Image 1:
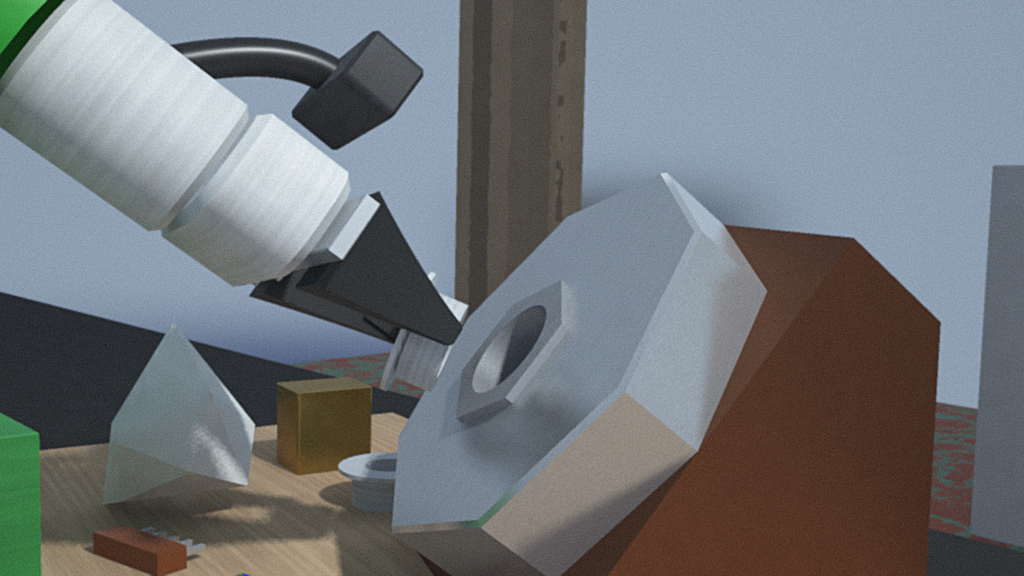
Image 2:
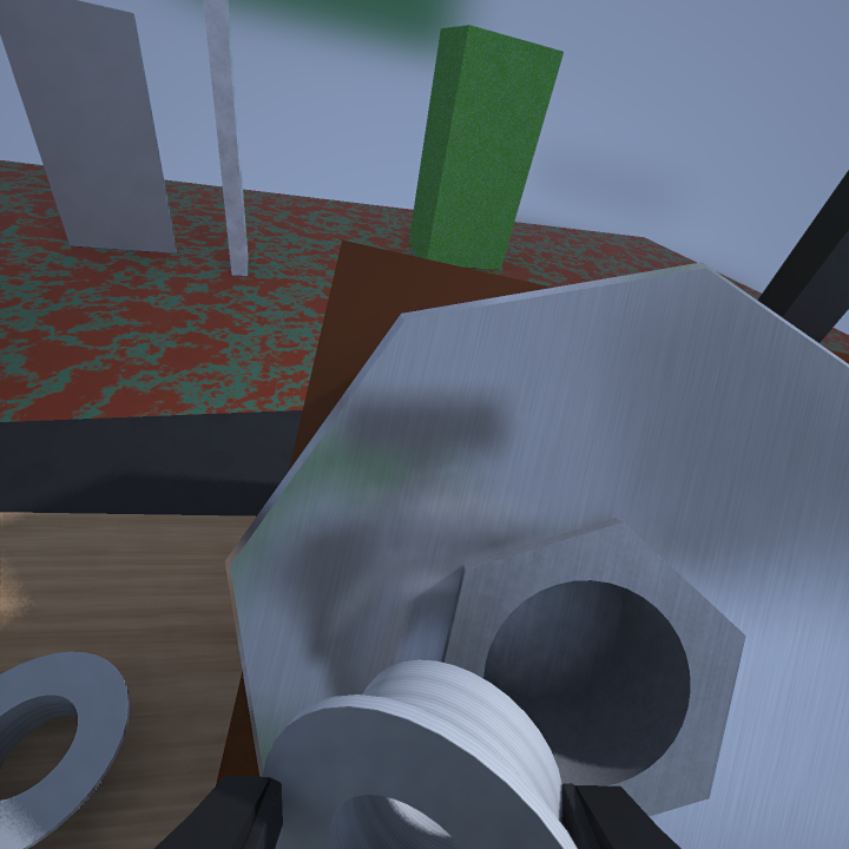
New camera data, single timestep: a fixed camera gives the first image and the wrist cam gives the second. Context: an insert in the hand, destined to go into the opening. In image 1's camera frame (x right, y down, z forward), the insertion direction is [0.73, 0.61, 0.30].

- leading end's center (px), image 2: [450, 759]
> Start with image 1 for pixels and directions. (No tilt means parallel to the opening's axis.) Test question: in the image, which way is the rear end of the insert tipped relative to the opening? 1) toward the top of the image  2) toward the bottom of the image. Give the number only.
2
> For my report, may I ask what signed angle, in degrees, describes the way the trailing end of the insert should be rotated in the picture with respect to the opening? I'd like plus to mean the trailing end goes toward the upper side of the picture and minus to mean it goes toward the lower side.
+15.1°
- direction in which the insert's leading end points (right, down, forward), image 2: [0.39, -0.15, 0.91]
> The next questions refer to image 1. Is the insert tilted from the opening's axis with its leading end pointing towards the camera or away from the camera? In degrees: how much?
towards, 19.7 degrees
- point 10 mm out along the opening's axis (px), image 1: [488, 331]
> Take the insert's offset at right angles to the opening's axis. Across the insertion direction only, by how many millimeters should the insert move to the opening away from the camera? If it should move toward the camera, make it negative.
-23.2 mm
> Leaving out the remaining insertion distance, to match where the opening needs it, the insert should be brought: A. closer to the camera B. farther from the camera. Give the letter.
A
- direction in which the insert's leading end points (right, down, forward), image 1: [0.92, 0.40, -0.02]
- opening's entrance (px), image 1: [508, 348]
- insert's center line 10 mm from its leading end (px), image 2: [428, 821]
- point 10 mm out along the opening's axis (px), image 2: [610, 721]
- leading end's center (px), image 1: [449, 348]
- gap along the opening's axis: 9.8 mm
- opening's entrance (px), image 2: [586, 683]
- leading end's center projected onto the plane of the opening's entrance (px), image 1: [469, 364]
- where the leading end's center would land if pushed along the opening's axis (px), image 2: [447, 718]
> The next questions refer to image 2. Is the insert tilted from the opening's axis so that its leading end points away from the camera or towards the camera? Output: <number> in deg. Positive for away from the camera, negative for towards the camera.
-1.6
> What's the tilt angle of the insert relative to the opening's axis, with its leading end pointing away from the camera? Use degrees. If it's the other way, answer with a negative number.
-1.6
